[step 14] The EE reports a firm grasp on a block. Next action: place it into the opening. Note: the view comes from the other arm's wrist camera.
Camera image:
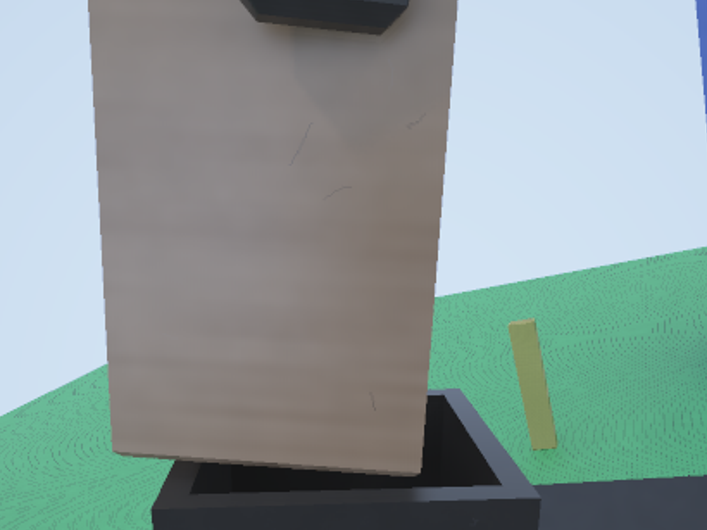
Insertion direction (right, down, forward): [-0.01, 0.95, 0.31]
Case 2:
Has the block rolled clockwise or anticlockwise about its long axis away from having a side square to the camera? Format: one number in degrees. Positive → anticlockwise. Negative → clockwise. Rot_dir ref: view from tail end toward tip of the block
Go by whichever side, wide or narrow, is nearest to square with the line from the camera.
-9
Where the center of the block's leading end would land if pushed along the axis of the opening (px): (291, 434)
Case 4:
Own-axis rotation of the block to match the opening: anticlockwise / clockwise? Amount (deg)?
8 degrees anticlockwise
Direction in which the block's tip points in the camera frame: [-0.05, 0.96, 0.27]
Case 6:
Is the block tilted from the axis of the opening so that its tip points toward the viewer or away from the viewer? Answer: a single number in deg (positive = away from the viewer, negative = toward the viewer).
-2
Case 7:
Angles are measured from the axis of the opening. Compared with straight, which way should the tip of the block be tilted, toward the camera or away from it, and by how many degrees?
Away from the camera, 2°
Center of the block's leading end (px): (290, 423)
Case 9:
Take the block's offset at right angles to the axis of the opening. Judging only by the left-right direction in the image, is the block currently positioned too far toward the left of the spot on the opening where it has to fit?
Yes
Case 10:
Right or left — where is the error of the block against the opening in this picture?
Left
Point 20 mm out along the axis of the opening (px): (340, 298)
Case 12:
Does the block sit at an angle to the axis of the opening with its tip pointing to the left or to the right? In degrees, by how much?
3 degrees left
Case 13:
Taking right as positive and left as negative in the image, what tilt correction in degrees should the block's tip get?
3°
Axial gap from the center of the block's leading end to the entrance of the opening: 1.7 mm
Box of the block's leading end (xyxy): [122, 387, 412, 476]
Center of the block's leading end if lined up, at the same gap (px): (341, 423)
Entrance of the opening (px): (341, 434)
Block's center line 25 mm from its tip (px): (294, 247)
